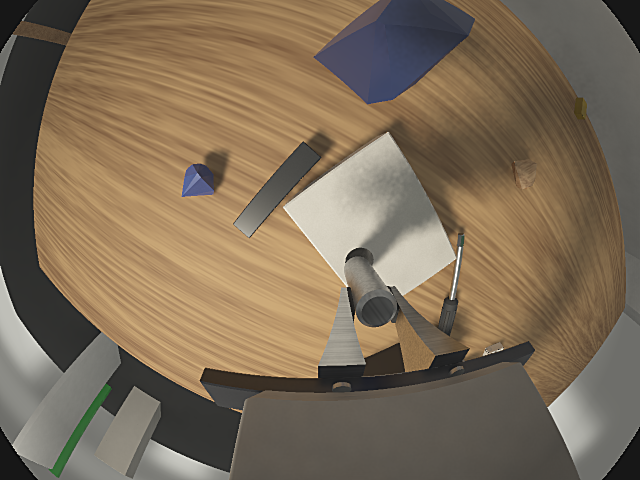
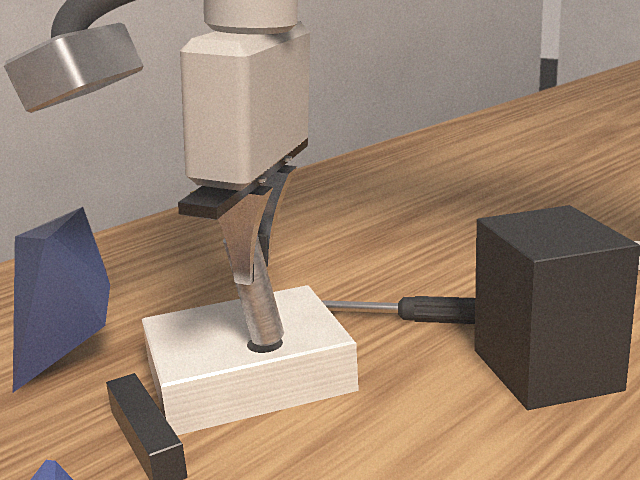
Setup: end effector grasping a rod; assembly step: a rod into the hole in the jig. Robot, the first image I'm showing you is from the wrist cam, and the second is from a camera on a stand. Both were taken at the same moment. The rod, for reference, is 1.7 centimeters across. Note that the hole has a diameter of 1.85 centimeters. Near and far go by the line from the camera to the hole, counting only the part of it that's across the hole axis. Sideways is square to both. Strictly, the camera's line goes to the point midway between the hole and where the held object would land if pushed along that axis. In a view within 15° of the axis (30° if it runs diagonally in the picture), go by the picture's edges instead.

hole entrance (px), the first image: (359, 261)
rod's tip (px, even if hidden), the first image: (356, 268)
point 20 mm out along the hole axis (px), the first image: (365, 276)
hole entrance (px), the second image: (264, 343)
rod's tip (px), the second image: (269, 339)
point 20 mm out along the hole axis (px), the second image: (261, 309)
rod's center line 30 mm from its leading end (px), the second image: (254, 286)
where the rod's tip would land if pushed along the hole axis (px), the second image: (269, 346)
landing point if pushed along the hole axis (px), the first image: (356, 266)

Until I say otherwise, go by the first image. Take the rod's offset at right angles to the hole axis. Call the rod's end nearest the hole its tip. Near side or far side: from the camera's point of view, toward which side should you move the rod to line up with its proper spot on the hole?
Near side

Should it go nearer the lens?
Yes

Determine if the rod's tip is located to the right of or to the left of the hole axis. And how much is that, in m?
left, 0.0032 m

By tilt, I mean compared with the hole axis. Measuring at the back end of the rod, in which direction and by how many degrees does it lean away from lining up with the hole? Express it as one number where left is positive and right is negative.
-3°

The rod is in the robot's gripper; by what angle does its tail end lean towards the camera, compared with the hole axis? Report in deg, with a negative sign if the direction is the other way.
10

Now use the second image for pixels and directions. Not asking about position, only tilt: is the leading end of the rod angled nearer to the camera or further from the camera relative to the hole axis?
nearer

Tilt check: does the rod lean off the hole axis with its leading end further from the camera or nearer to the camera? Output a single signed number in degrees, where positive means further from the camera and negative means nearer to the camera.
-4

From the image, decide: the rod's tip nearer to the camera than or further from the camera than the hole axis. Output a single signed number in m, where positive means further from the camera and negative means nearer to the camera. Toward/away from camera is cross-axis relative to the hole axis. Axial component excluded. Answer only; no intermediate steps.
-0.0033

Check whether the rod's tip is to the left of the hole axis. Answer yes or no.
no

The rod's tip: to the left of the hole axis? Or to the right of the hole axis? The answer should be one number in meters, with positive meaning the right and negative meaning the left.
0.0023
